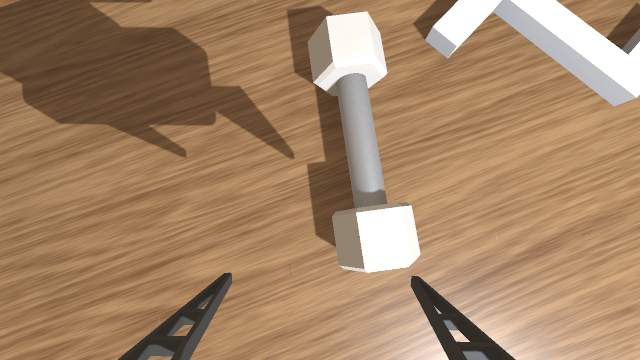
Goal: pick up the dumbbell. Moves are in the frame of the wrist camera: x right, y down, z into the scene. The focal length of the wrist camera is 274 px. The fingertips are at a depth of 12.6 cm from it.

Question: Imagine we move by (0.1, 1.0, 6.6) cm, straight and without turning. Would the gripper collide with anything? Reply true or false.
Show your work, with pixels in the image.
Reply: Path of the gripper's tip: (321, 279) to (321, 258)
Height above the table: 9.9 cm to 3.2 cm
After 4.8 cm, a finger hits the dumbbell at (386, 265).
Answer: true

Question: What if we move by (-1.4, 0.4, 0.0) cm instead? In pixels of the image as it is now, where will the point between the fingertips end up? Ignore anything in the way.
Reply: (290, 287)

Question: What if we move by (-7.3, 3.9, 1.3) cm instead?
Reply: (175, 347)
